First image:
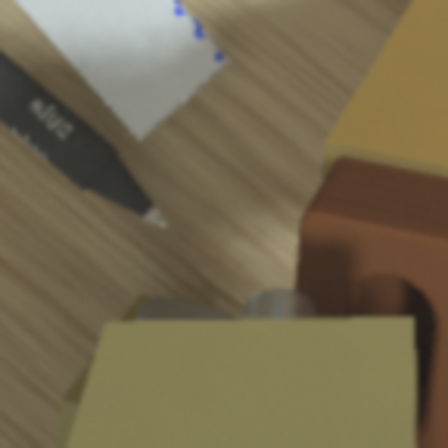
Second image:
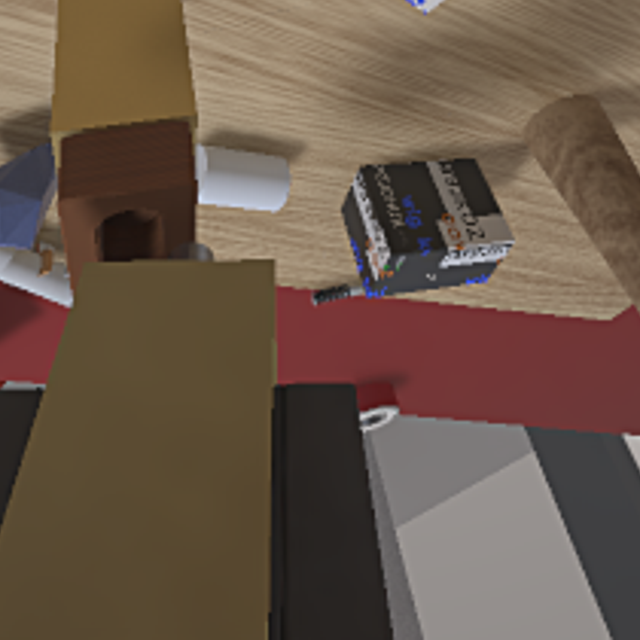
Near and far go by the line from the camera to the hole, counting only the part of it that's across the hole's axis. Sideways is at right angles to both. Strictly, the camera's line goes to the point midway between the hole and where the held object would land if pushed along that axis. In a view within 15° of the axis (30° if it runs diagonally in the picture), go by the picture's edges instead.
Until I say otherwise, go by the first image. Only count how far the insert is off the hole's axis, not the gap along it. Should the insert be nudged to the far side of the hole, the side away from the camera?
Yes

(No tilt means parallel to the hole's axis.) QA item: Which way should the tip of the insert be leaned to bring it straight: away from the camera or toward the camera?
The tip should be leaned 9° away from the camera.

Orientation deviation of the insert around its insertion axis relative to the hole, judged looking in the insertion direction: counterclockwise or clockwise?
counterclockwise

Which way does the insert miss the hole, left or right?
left

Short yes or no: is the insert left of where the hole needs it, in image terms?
Yes

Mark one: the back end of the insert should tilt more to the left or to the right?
left

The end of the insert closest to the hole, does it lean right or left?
It leans left.

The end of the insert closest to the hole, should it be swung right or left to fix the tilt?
It should be swung right.
